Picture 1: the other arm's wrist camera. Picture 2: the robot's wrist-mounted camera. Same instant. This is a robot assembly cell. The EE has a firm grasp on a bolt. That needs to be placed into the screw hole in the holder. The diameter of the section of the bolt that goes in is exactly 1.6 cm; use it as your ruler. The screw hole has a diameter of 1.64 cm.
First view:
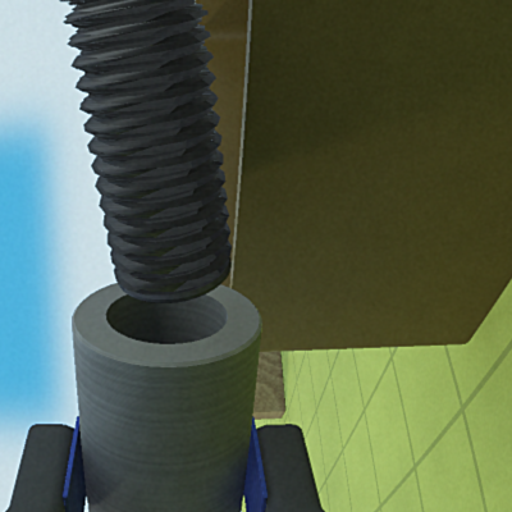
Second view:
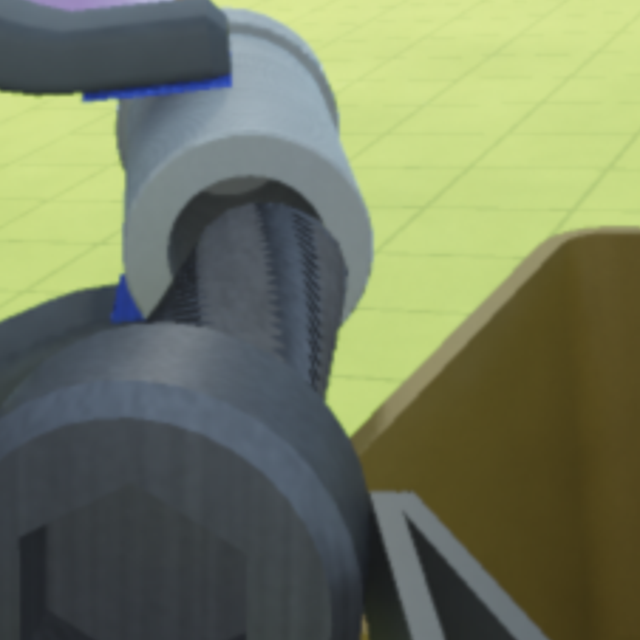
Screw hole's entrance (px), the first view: (166, 313)
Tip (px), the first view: (174, 271)
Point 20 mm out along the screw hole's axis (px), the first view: (168, 167)
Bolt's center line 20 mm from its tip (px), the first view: (152, 129)
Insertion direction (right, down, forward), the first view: [-0.01, 0.86, 0.51]
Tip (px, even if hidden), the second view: (267, 277)
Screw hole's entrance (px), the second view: (247, 252)
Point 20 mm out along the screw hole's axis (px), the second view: (260, 326)
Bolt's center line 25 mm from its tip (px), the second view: (239, 346)
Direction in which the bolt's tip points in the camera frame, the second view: [0.18, -0.15, 0.97]
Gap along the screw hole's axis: 5.5 mm
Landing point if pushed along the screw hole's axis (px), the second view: (264, 258)
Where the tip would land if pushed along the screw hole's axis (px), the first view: (173, 308)

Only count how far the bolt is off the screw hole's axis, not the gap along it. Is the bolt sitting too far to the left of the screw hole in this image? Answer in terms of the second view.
No

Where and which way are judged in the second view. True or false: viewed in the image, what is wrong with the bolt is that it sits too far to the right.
True

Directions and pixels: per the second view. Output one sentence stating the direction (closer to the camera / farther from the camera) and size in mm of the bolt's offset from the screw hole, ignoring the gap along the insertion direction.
The bolt is 1.0 mm farther from the camera.

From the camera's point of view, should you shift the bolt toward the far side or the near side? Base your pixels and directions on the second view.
The near side

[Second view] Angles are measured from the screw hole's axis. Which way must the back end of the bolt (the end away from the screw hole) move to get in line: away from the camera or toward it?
Away from the camera

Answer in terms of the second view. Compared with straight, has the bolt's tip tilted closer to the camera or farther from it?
Farther from the camera.

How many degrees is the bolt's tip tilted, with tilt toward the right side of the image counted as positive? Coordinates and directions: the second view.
8.0°

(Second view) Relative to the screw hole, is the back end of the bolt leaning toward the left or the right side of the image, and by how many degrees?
Toward the left side, 8.0 degrees

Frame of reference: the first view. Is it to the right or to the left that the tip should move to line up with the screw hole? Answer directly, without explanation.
Left

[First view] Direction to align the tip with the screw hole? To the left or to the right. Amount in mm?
Left, 0.9 mm
